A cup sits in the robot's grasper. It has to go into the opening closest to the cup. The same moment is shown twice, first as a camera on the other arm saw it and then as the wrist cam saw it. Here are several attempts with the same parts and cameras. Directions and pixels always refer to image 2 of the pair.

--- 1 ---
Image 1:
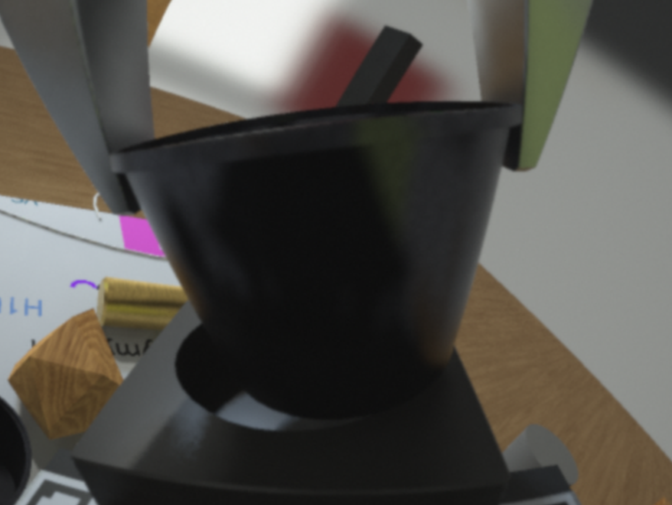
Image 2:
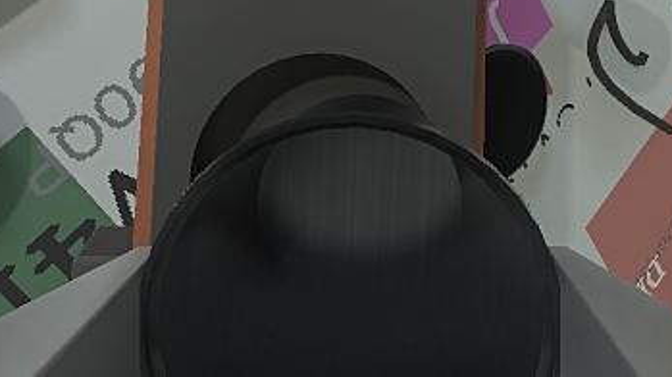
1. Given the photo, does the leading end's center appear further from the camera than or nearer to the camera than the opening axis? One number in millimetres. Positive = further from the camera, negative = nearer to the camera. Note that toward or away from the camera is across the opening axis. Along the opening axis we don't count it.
4.0
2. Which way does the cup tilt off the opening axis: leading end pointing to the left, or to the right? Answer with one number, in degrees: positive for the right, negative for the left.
6
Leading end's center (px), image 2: [359, 200]
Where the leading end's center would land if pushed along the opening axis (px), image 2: [358, 195]

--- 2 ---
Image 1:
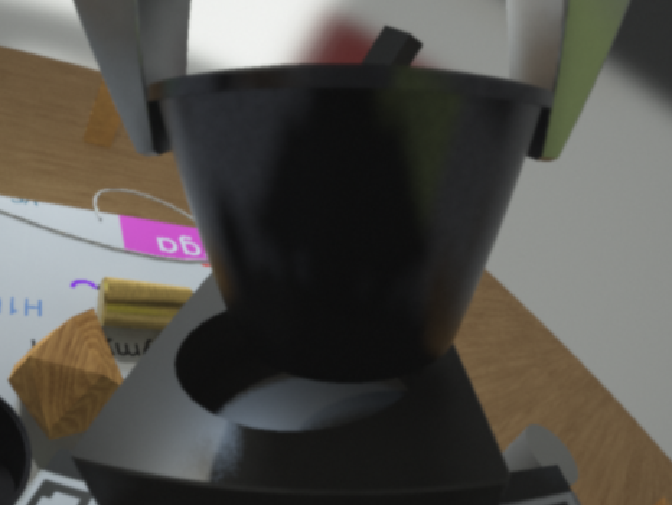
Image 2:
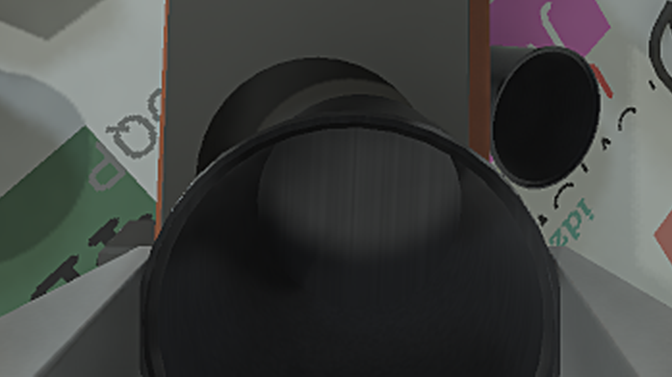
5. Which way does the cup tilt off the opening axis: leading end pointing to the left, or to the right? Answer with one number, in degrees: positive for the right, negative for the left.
-2
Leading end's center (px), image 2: [359, 200]
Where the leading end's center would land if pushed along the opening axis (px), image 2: [361, 185]

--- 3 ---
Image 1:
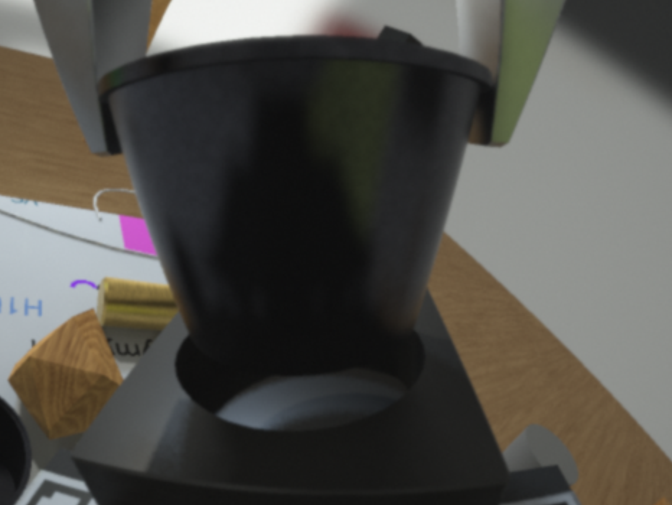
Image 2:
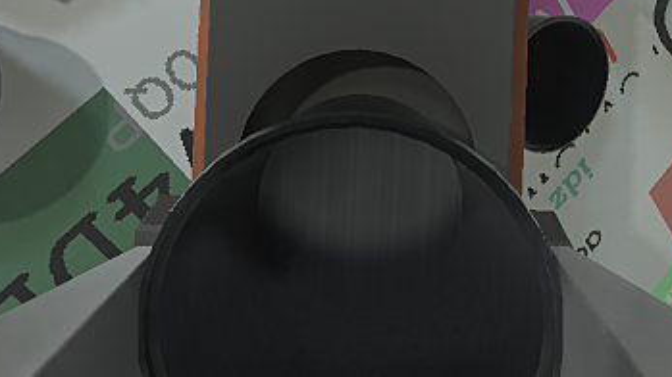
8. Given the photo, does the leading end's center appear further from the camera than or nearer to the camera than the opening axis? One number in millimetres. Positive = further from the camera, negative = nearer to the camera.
2.3
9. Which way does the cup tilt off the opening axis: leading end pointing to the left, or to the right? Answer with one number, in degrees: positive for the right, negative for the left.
0
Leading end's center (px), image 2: [360, 200]
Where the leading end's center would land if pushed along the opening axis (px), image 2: [361, 181]

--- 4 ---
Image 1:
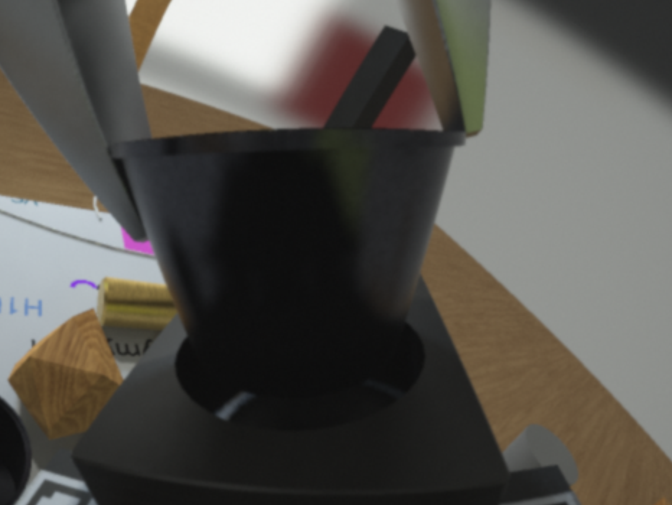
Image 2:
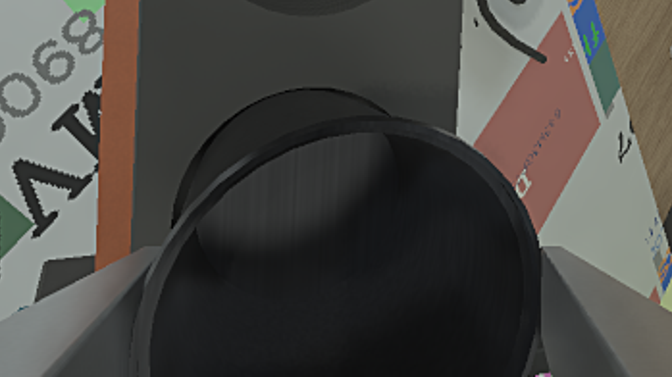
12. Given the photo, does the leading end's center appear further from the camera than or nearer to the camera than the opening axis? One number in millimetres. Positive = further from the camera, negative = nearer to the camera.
-3.6
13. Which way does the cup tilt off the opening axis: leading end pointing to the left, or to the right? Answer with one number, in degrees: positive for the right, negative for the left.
0
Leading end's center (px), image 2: [299, 195]
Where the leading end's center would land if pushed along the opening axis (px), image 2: [299, 195]
